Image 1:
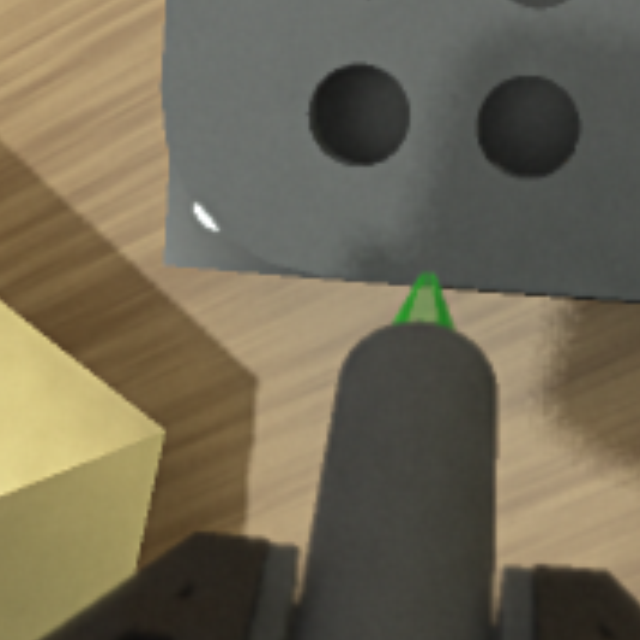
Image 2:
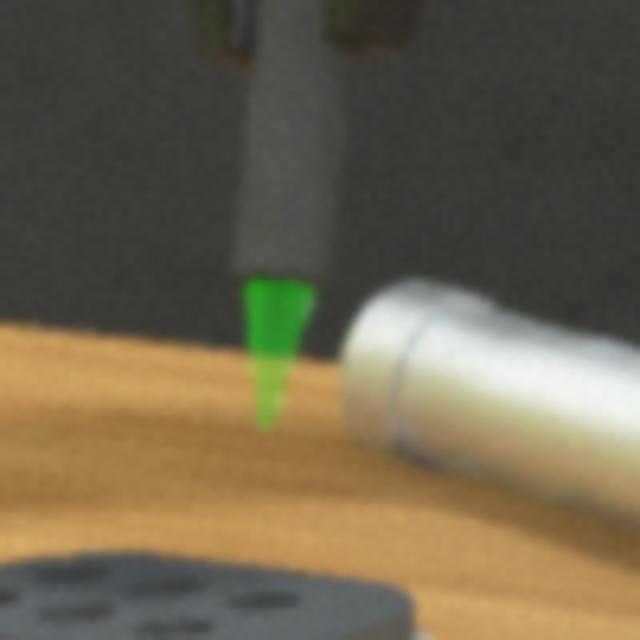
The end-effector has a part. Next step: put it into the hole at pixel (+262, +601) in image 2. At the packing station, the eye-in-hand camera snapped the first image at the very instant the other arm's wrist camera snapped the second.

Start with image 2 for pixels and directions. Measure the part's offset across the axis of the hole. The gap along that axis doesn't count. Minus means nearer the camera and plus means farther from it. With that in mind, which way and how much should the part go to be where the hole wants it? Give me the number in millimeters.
-15.2 mm
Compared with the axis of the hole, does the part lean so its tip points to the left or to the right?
Left
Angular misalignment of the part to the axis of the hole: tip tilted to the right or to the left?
Left
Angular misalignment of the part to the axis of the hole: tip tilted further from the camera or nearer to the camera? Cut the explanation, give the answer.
Nearer
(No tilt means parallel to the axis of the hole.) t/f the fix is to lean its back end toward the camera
true
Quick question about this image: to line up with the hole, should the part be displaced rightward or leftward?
It should be displaced leftward.
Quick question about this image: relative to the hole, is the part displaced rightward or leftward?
It's displaced rightward.
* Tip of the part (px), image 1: [427, 281]
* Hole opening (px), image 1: [359, 115]
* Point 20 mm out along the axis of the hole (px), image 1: [328, 125]
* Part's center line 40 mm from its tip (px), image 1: [401, 559]
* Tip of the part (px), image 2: [265, 428]
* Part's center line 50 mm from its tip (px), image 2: [306, 31]
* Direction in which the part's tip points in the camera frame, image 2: [-0.11, 0.99, -0.07]
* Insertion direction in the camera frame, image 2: [0.09, 0.98, 0.18]
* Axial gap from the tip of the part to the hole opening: 18.4 mm
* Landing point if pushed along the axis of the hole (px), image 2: [273, 573]
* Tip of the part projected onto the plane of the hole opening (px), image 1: [445, 255]
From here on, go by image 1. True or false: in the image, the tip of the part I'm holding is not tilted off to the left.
False
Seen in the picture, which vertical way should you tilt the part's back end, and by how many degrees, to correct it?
Up, 18°
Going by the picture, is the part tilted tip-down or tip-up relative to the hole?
tip-up
